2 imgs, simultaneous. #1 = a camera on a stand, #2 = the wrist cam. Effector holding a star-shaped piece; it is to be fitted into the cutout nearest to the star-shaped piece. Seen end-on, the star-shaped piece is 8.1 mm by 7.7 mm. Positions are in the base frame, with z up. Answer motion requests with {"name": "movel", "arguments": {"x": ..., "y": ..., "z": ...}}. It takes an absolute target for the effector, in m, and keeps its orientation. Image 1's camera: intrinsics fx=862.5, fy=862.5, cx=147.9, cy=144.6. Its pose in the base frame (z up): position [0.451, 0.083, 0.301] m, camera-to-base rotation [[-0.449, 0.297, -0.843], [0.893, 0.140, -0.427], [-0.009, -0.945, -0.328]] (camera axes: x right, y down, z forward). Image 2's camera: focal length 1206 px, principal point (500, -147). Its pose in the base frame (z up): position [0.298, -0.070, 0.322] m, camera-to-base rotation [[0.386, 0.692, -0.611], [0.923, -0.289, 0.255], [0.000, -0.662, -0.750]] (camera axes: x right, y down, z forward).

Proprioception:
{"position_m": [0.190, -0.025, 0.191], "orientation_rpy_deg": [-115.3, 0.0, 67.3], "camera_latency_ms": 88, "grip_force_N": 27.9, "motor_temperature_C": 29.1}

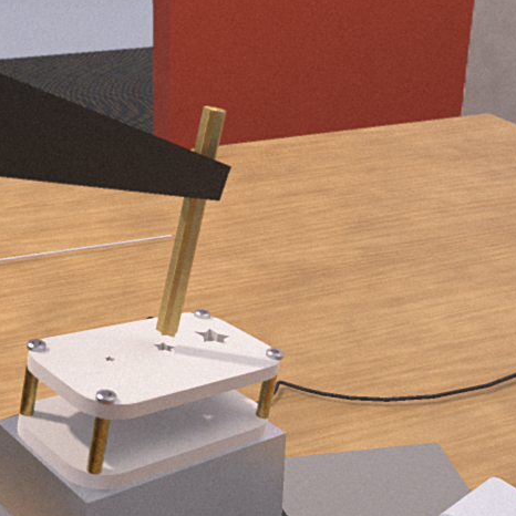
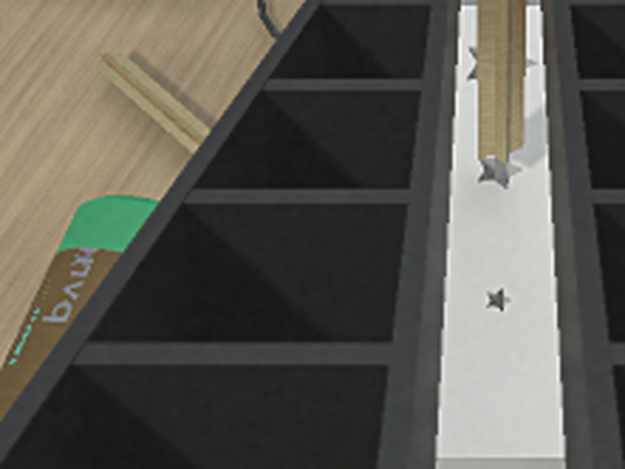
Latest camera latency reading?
88 ms
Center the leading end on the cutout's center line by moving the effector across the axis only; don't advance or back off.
{"name": "movel", "arguments": {"x": 0.190, "y": -0.025, "z": 0.191}}
